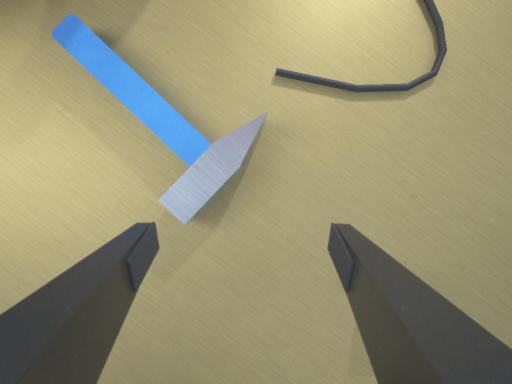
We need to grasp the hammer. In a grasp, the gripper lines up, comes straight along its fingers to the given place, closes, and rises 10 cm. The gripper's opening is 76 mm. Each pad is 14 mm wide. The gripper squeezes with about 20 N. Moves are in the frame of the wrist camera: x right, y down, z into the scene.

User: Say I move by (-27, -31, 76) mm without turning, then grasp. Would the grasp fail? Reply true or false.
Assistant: true

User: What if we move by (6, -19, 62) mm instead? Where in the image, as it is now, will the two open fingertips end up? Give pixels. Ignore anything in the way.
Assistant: (200, 192) and (313, 192)

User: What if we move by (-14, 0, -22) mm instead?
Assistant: (97, 244) and (306, 245)

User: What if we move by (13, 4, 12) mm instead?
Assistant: (193, 240) and (348, 240)

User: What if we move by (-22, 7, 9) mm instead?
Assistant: (117, 247) and (277, 248)
